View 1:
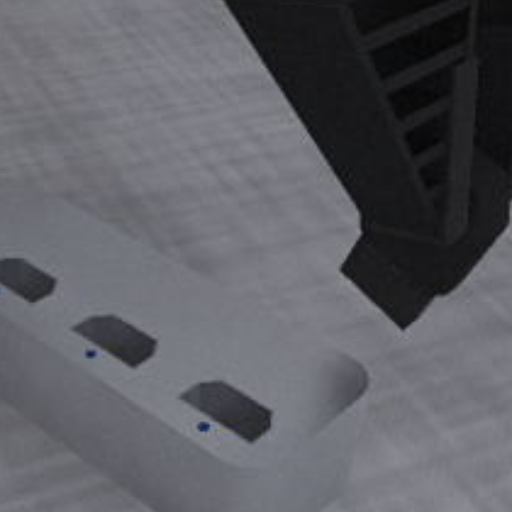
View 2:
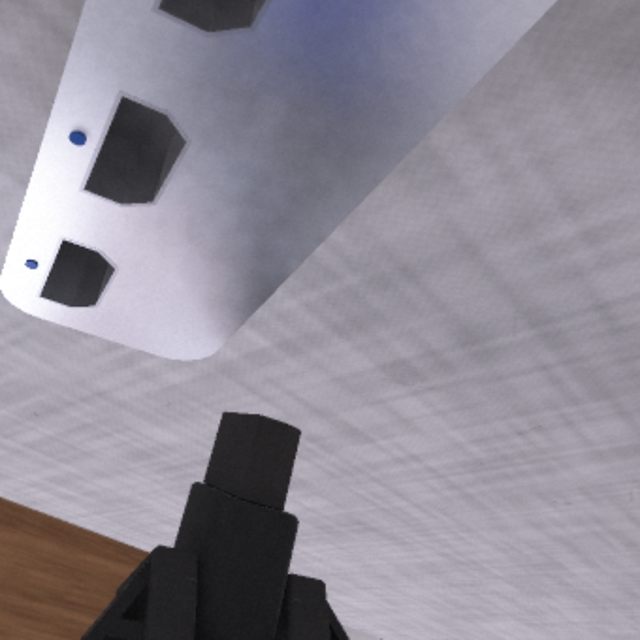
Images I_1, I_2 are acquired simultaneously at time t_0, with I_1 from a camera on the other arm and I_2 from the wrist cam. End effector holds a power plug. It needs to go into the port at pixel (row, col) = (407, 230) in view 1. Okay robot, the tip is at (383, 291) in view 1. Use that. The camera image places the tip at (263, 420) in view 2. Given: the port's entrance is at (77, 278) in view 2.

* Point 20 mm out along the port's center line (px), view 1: (236, 316)
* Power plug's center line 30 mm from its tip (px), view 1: (463, 176)
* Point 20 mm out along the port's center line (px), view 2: (31, 406)
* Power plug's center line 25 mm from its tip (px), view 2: (218, 598)
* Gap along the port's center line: 9.9 mm
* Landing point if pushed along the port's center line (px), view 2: (267, 364)
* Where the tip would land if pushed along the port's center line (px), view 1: (374, 333)
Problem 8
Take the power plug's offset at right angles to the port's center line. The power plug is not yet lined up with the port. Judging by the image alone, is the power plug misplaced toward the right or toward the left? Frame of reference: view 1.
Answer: Toward the right
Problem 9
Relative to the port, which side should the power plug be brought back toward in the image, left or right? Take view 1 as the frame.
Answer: Left
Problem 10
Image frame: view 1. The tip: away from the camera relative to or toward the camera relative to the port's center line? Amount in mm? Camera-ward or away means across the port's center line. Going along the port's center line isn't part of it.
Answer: Away, 26.7 mm
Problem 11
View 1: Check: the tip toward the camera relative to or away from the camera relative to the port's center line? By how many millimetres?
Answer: Away, 26.7 mm
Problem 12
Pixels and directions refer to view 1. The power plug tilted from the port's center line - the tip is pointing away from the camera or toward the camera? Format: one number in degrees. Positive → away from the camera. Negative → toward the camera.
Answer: 13
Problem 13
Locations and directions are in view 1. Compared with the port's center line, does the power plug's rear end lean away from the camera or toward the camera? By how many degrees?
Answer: Toward, 13 degrees
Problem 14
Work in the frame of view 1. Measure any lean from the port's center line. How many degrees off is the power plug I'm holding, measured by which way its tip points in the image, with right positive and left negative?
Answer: -17°
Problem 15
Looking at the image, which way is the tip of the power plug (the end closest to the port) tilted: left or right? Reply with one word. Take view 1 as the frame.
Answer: left
